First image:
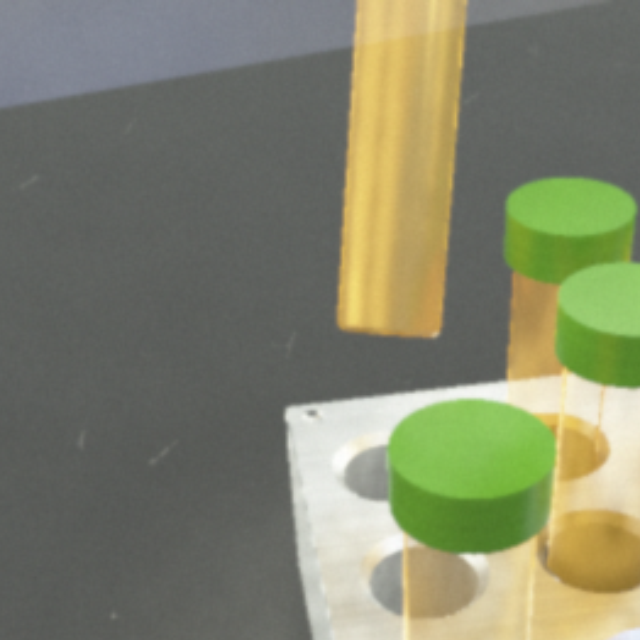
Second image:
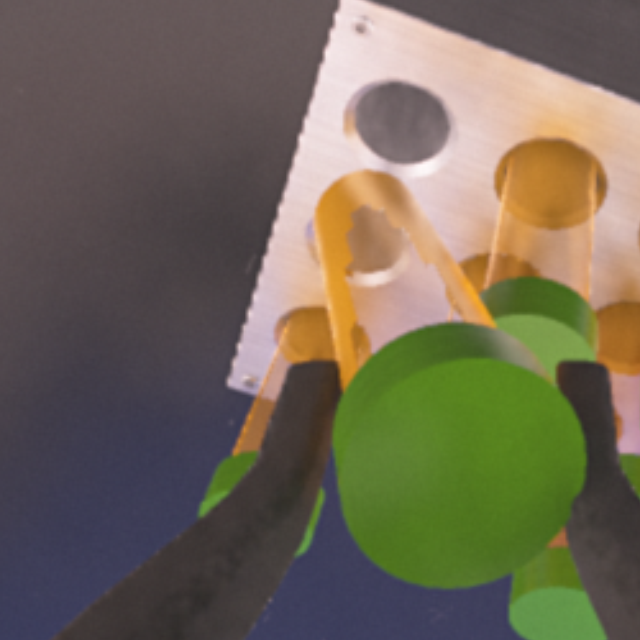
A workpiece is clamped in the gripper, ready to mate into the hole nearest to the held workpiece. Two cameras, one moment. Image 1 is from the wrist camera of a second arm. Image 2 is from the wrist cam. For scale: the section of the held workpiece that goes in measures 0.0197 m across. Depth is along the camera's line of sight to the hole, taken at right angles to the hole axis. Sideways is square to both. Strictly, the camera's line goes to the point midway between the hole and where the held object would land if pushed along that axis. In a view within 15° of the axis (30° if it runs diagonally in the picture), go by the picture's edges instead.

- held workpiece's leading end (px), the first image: (388, 332)
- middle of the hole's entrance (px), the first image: (391, 465)
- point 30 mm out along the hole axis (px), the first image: (388, 341)
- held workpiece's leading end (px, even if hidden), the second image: (367, 219)
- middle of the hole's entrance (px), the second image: (400, 129)
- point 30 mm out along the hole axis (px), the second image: (369, 214)
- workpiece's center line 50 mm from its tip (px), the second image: (401, 308)
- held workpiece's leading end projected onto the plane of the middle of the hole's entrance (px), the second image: (400, 129)
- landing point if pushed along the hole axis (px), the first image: (391, 465)
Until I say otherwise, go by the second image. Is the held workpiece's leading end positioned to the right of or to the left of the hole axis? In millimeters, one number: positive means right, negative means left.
0
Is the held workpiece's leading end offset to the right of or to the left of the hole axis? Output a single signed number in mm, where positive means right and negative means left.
0
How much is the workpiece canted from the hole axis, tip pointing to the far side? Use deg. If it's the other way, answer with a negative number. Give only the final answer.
+28
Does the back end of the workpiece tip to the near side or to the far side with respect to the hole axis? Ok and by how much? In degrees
near side, 28°
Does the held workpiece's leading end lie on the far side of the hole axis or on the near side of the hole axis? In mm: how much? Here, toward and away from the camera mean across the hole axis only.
0 mm
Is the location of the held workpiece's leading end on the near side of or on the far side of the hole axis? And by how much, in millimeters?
0 mm
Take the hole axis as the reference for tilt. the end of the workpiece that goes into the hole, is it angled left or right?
left
